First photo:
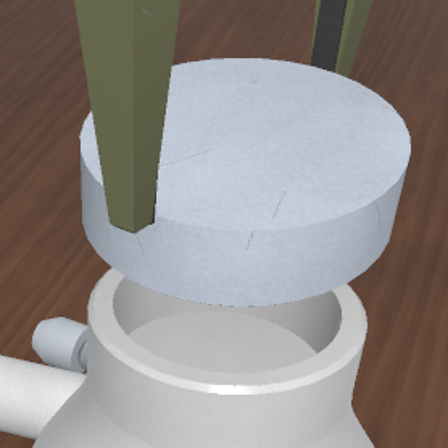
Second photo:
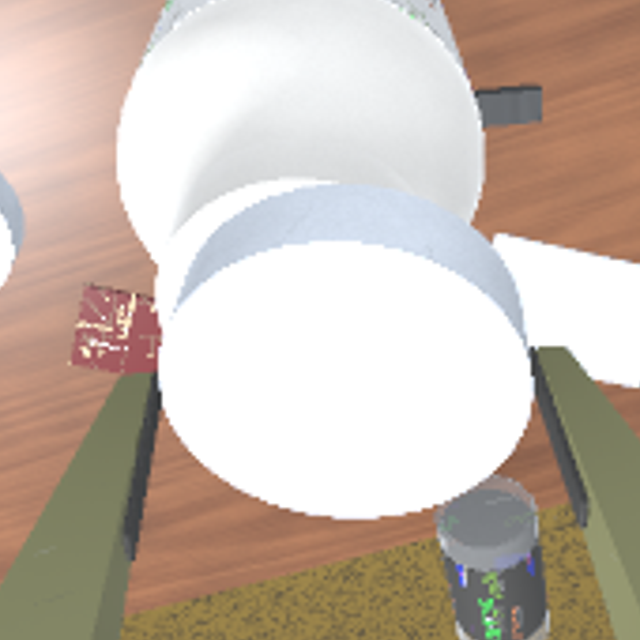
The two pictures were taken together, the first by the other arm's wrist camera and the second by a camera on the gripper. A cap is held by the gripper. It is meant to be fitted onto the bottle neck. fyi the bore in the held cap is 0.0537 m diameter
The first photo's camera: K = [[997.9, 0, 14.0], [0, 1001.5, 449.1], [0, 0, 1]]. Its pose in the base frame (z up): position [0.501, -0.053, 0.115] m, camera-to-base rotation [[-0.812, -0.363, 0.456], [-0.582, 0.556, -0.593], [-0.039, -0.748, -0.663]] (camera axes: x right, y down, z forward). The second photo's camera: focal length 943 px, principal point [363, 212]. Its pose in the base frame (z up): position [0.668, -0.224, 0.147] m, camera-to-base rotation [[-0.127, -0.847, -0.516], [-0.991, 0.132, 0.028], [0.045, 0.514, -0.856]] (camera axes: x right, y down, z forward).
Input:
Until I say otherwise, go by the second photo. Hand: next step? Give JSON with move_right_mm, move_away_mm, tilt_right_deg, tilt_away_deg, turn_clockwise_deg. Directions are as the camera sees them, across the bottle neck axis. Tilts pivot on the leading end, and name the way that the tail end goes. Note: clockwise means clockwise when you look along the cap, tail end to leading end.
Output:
{"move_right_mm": -8.8, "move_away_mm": 5.9, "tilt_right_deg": 6, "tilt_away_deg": -3, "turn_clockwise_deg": 0}
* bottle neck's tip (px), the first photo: [225, 304]
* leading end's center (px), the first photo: [233, 210]
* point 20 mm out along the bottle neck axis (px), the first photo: [236, 209]
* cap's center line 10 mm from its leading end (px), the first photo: [238, 163]
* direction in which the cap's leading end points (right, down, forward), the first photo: [0.07, 0.67, 0.73]
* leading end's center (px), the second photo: [350, 328]
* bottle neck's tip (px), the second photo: [299, 306]
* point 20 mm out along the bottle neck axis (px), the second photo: [298, 379]
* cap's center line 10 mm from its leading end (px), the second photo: [346, 369]
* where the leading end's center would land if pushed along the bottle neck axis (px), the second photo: [347, 279]
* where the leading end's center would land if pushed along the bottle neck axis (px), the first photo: [225, 275]
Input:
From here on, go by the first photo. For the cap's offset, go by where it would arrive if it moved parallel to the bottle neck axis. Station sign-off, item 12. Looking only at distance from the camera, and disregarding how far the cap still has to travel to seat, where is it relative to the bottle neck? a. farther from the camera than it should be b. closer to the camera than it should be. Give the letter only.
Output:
a
